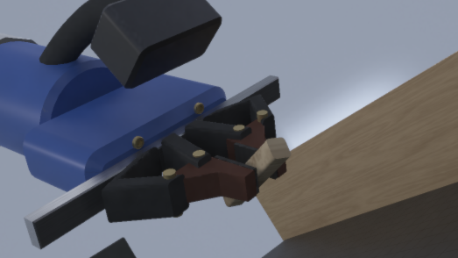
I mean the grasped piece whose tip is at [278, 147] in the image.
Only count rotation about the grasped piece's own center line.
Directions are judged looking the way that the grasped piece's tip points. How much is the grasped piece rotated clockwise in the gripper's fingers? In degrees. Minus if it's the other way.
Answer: -23
